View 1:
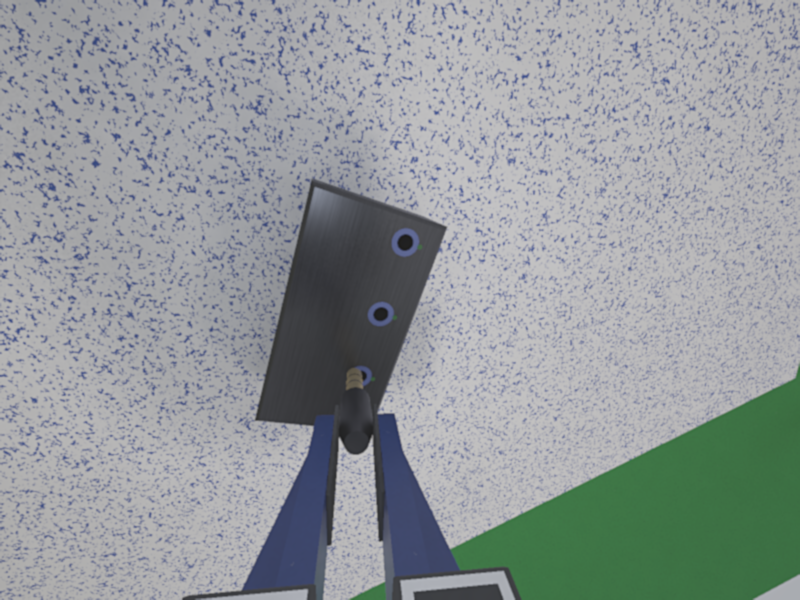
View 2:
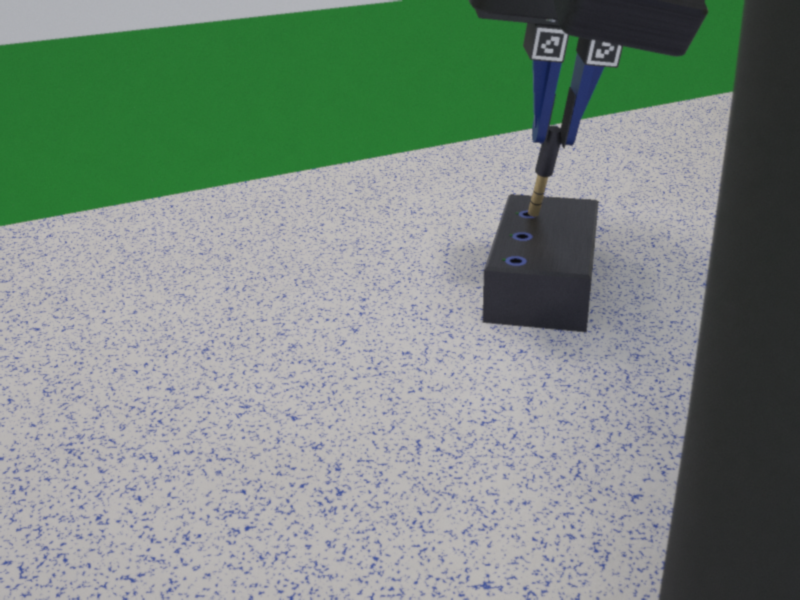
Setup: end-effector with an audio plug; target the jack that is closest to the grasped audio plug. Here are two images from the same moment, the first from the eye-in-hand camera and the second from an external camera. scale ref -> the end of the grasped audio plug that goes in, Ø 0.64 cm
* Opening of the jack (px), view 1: [359, 376]
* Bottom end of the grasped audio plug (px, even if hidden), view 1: [354, 374]
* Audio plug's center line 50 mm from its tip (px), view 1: [356, 428]
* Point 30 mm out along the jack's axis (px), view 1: [370, 424]
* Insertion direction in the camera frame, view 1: [-0.22, -0.38, 0.90]
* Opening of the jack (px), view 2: [528, 214]
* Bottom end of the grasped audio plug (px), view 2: [533, 214]
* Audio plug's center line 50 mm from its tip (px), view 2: [551, 141]
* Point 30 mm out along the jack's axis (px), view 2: [530, 164]
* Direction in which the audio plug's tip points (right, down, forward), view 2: [-0.10, 0.71, 0.70]
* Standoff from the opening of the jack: 1 mm
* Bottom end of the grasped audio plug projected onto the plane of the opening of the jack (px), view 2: [533, 215]
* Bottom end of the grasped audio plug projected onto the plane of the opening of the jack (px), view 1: [354, 373]
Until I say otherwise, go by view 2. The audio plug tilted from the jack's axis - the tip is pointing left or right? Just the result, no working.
Left
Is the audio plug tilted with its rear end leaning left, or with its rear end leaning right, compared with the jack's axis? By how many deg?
Right, 9 degrees
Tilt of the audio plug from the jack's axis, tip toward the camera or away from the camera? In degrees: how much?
Away, 16 degrees
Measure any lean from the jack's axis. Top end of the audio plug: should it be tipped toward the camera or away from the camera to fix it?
away
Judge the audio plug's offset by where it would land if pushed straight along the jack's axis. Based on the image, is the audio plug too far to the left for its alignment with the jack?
No
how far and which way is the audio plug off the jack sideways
3 mm right
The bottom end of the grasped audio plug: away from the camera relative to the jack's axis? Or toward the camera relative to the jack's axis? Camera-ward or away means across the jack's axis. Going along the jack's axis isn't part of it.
Toward
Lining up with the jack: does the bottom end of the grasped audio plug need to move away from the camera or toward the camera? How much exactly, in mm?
Away, 1 mm
